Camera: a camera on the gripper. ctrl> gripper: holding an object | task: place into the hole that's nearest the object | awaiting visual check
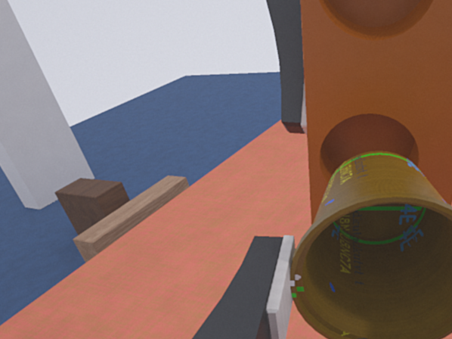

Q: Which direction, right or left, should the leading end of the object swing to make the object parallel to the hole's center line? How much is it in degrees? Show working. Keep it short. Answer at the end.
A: Leading end at (376, 197)
30 mm back along its center line: (386, 263)
If it were straight, that would be at (379, 270)
The difference has a component of 7.1 px right
At about 4.42 px/mm, that's 7.1 / 4.42 = 1.6 mm
Its tail end leans asin(1.6 / 30) = 3° that way, so its leading end points left
Final answer: 3 deg right

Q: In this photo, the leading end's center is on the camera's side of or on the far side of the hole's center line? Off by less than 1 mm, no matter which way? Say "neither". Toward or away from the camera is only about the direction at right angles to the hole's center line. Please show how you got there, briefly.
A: Leading end at (376, 197), hole at (368, 160)
Gap along the axis ≈ 18.4 mm
Pushed straight in, it lands at (374, 165)
Its miss has a component of 5.3 px away from the camera
Scale that way ≈ 2.79 px/mm
Offset = 5.3 / 2.79 = 1.9 mm
Final answer: Far side

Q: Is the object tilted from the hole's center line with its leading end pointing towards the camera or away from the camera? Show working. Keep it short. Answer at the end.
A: Leading end at (376, 197)
30 mm back along its center line: (386, 263)
If it were straight, that would be at (379, 270)
The difference has a component of 6.2 px towards the camera
At about 3.28 px/mm, that's 6.2 / 3.28 = 1.9 mm
Its tail end leans asin(1.9 / 30) = 4° that way, so its leading end points away from the camera
Final answer: Away
